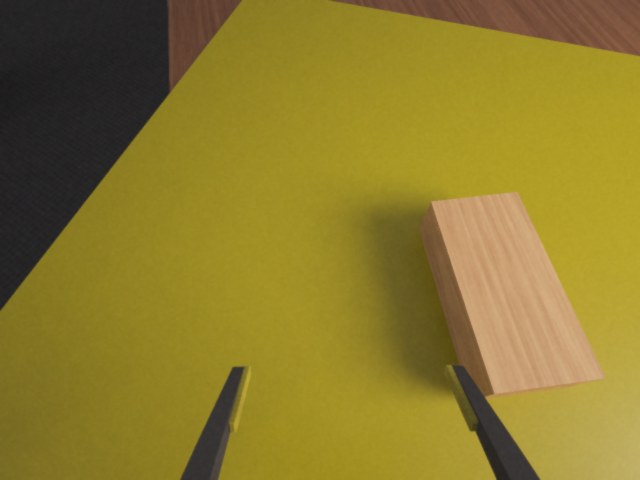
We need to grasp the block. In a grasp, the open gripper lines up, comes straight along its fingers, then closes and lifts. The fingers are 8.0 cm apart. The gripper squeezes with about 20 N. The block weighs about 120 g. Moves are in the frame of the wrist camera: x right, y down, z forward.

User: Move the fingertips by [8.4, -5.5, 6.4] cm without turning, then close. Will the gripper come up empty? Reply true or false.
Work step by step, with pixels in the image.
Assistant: Open fingertips: [413, 237] and [550, 236]
Their height above the table: 3.2 cm
Way in: clear.
The fingers overlap it by 0.4 cm from their tips.
Width at the pads: 5.6 cm
Once gripped, the pads press on it about 15° from head-on.
Weight: about 120 g
Center of mass: [495, 289]
The pads can hold that.
Answer: false
